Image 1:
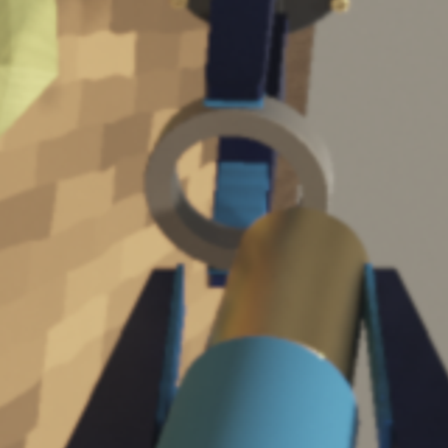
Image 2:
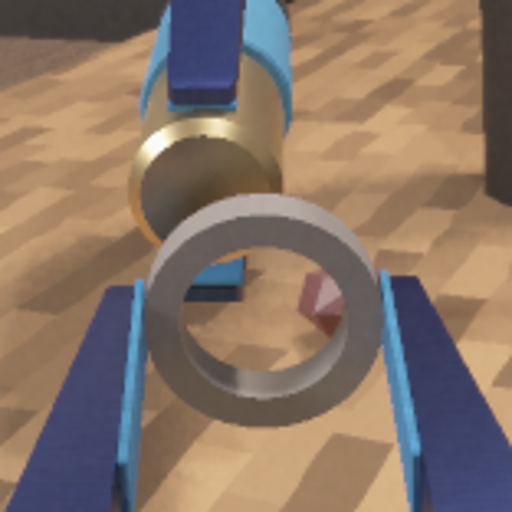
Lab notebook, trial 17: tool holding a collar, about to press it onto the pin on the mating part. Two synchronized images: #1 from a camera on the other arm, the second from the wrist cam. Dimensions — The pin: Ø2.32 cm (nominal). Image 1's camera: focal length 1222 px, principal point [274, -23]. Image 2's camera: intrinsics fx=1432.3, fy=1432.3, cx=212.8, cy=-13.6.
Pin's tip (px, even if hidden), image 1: [304, 260]
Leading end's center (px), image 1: [235, 194]
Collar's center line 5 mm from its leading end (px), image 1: [239, 179]
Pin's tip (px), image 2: [205, 196]
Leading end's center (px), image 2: [262, 298]
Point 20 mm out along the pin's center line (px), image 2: [198, 255]
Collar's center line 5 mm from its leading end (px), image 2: [263, 316]
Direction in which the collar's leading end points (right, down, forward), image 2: [0.01, -0.29, 0.96]
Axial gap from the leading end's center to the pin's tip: 6.3 mm
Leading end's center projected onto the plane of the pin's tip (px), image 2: [262, 279]
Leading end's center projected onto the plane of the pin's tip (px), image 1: [228, 212]
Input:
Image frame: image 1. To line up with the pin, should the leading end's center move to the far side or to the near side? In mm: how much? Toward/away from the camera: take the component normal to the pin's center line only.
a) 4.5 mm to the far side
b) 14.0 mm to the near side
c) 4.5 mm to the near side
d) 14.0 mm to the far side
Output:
a
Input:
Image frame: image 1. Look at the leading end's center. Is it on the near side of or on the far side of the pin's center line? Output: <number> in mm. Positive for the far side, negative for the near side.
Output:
-4.5
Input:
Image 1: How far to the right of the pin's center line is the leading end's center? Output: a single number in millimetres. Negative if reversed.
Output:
-14.9
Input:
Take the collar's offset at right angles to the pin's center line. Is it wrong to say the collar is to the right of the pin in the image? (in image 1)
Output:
Yes
